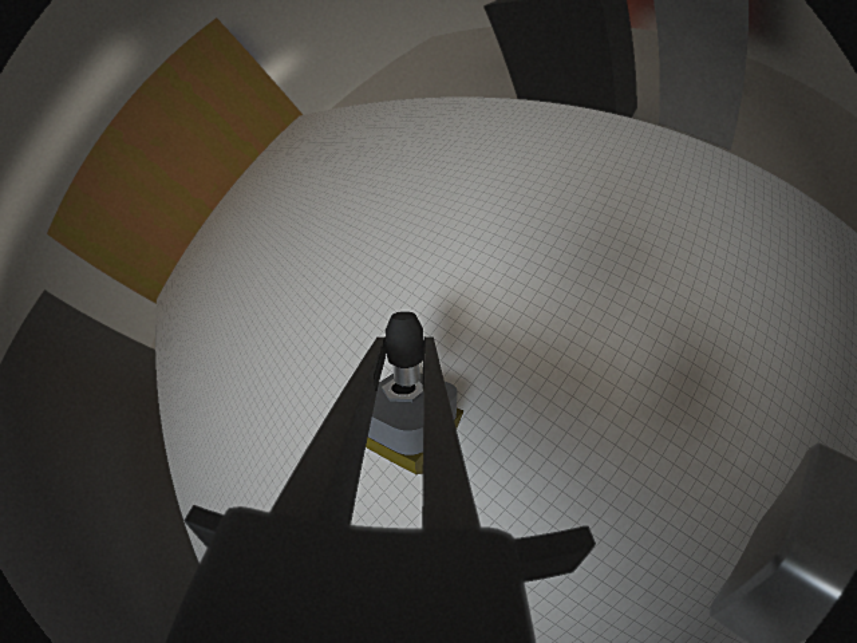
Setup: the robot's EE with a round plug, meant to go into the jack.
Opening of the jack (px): (403, 387)
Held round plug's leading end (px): (407, 381)
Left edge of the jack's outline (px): (391, 388)
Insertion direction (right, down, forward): [0.00, 0.93, 0.36]
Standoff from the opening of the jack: 8.3 mm
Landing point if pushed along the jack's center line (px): (407, 394)
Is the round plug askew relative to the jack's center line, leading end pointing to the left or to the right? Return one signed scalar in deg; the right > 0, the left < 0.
+1
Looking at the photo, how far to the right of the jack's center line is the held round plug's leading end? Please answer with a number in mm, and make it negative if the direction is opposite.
+1.9
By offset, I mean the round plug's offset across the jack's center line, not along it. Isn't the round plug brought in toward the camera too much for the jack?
Yes
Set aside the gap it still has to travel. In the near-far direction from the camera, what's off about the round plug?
It's too near the camera.
